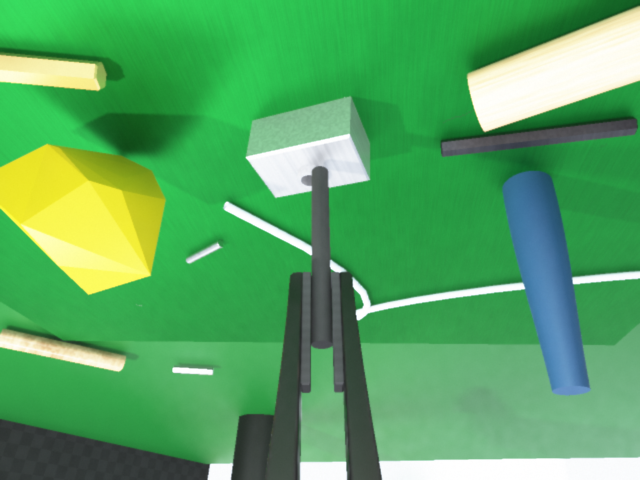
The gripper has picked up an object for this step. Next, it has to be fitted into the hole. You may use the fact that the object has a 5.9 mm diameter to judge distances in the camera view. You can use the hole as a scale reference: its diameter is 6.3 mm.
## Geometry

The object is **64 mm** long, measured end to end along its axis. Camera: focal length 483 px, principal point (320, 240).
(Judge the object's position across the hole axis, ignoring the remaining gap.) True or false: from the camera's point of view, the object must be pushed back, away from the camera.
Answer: True

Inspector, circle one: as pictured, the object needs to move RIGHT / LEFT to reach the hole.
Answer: Left

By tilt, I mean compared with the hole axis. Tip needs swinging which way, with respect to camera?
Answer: Toward the camera.

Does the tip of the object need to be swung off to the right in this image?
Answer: Yes.
